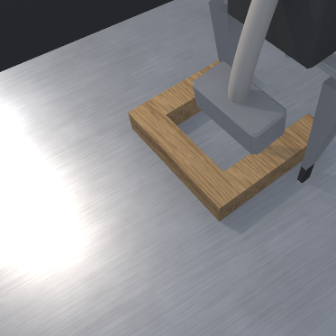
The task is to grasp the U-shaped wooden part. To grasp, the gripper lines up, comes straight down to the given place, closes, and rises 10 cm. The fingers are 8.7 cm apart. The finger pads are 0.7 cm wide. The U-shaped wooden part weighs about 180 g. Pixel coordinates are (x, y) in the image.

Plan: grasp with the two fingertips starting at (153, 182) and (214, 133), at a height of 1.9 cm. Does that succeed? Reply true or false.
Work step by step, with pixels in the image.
Way in: clear.
The fingers overlap it by 0.8 cm from their tips.
Width at the pads: 2.9 cm
Once gripped, the pads press on it about 5° from head-on.
Weight: about 180 g
Center of mass: (215, 135), 4.6 cm horizontally from the middle of where it's gripped
The pads can hold that.
Answer: true
